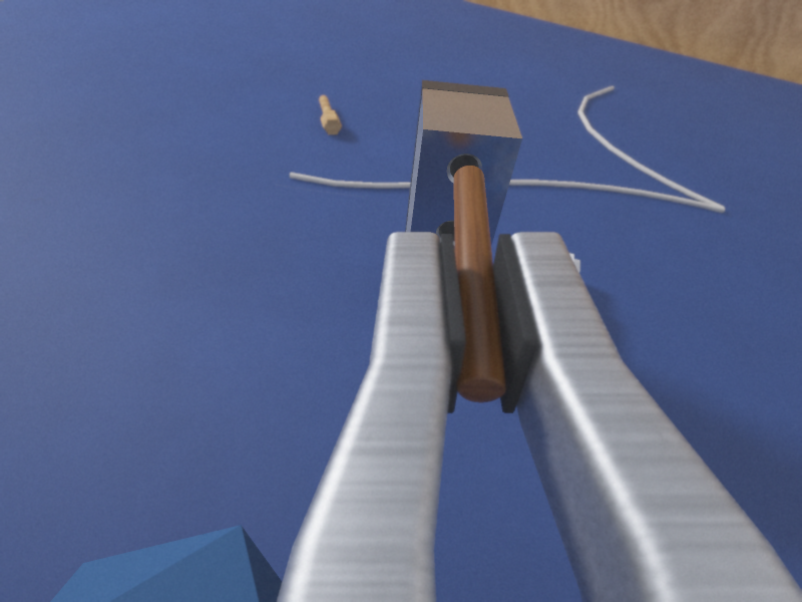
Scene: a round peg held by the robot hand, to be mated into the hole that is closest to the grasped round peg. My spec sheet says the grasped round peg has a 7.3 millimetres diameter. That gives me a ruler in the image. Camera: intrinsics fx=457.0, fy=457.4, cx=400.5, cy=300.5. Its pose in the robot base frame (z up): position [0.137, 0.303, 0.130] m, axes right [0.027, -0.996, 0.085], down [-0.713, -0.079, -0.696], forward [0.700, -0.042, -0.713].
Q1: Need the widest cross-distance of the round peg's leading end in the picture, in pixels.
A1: 31 px

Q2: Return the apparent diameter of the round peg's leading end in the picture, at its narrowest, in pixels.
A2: 26 px

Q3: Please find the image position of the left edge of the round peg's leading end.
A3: (453, 180)

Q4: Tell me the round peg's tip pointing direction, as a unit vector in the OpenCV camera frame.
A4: [0.07, -0.74, 0.67]

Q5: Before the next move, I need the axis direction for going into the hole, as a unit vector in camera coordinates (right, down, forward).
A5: [0.03, -0.71, 0.70]

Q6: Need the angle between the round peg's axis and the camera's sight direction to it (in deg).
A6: 33°

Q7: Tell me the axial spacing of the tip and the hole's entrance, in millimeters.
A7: 11.6 mm

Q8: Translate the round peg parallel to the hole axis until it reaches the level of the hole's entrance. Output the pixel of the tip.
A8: (465, 154)

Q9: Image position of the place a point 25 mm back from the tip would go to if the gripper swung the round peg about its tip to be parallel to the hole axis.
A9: (478, 243)

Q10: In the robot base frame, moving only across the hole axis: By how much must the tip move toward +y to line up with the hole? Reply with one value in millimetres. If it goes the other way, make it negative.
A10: -0.6

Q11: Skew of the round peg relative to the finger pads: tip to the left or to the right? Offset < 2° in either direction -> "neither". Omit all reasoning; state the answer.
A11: Right

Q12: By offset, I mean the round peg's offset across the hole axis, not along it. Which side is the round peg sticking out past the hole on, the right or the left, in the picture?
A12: right

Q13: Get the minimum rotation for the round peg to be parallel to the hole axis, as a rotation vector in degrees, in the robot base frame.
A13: [0, 2, 2]

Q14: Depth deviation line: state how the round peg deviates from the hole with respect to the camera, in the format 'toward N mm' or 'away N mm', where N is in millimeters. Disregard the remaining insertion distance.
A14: toward 4.3 mm

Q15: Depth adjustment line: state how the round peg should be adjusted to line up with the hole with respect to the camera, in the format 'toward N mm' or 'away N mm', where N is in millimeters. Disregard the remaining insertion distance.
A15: away 4.3 mm

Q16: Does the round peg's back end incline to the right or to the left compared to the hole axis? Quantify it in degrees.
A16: Left, 3°

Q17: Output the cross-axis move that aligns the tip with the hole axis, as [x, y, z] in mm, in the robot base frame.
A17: [0.0, -0.6, -4.4]

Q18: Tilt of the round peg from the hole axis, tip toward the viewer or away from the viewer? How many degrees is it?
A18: Toward, 2°

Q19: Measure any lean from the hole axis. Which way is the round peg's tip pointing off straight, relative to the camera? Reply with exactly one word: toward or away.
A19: toward

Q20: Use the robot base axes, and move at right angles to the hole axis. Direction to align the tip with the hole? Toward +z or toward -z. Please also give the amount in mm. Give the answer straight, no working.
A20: -z, 4.4 mm
